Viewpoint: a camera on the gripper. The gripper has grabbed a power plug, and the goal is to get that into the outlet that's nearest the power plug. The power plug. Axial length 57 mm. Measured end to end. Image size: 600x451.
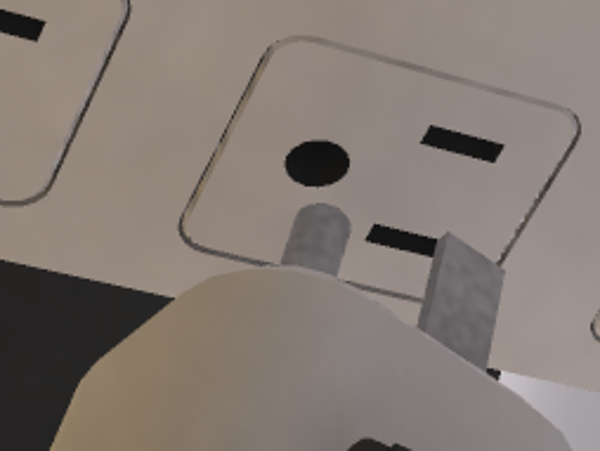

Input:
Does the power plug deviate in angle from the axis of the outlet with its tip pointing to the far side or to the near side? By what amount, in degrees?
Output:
1° to the near side
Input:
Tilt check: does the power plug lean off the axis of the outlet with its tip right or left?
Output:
right
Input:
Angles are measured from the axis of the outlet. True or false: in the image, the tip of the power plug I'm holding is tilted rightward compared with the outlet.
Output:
True
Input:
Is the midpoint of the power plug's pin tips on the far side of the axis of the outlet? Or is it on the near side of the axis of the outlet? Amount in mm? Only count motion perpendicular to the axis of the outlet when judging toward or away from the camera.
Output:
1.0 mm to the far side
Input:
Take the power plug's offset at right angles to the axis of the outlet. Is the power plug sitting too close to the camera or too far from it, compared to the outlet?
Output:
Too far
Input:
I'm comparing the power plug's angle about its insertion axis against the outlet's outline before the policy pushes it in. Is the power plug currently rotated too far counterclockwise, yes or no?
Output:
No.
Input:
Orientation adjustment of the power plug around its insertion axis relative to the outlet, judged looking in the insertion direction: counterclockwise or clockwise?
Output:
counterclockwise
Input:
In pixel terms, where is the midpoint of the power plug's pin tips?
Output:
(378, 255)
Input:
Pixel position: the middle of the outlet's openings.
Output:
(380, 179)
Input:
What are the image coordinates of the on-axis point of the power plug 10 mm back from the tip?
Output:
(350, 358)
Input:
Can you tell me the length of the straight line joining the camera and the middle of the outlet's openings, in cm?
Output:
15.7 cm
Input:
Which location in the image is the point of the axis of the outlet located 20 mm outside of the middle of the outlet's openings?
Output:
(373, 376)
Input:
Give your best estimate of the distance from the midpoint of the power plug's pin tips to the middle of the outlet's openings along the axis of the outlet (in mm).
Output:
7.4
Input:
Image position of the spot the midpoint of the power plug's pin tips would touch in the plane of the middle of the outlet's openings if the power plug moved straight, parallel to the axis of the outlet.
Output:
(381, 188)
